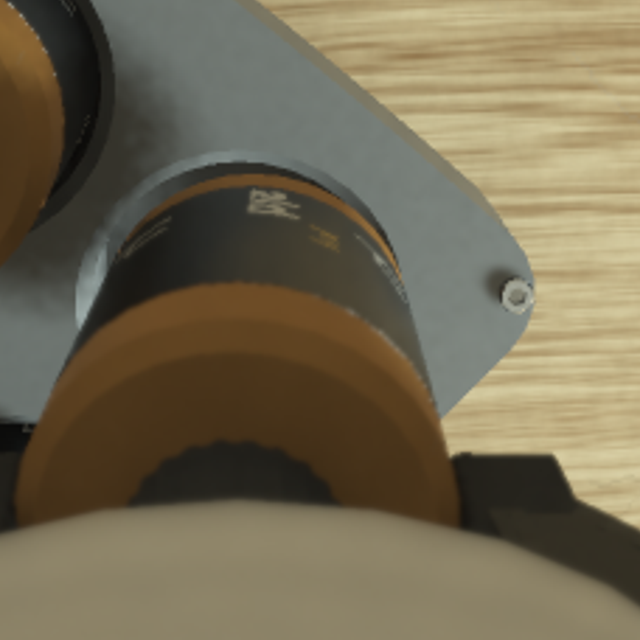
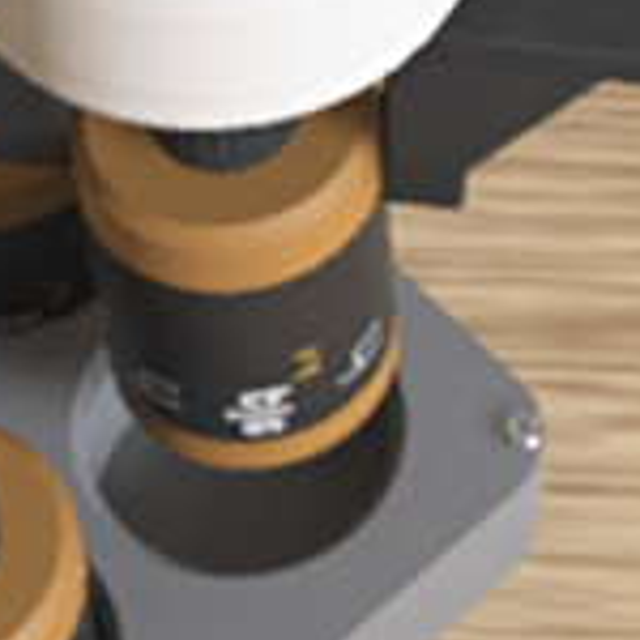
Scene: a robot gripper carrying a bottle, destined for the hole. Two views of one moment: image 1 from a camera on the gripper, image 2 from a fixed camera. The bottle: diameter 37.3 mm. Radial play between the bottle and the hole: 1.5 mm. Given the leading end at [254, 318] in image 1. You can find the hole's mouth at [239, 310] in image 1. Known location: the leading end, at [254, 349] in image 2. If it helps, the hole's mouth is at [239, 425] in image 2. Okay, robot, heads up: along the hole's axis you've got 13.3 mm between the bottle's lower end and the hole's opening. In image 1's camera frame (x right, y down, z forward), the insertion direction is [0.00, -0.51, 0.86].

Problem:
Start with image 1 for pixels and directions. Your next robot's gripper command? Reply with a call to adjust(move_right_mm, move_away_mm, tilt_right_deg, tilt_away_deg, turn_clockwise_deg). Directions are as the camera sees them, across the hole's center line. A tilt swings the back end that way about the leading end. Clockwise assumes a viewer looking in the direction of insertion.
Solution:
adjust(-1.9, 4.1, 2, 2, 0)

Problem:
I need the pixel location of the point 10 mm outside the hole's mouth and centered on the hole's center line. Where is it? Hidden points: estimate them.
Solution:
[239, 339]

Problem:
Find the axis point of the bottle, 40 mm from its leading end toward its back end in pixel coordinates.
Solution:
[241, 464]

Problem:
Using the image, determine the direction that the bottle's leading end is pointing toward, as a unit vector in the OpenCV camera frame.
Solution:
[0.04, -0.48, 0.88]

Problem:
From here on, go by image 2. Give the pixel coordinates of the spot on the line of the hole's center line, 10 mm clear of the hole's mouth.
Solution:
[236, 388]

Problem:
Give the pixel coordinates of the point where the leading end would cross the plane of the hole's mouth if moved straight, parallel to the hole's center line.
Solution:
[257, 399]

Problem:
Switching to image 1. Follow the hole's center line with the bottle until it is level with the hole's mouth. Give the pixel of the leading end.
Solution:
[253, 282]
